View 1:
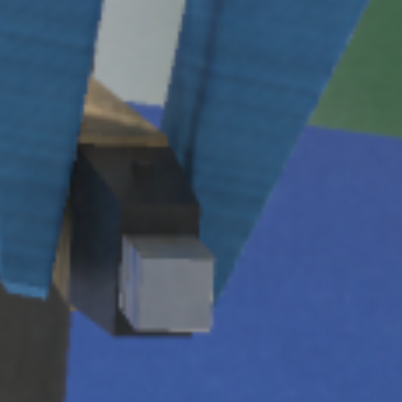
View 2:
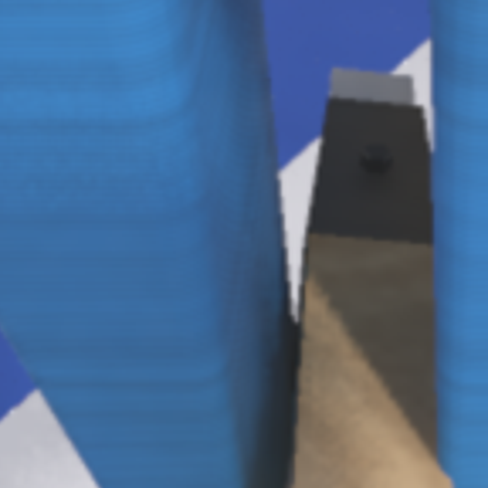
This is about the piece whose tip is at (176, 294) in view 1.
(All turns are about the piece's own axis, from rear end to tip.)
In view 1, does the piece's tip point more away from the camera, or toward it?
Toward
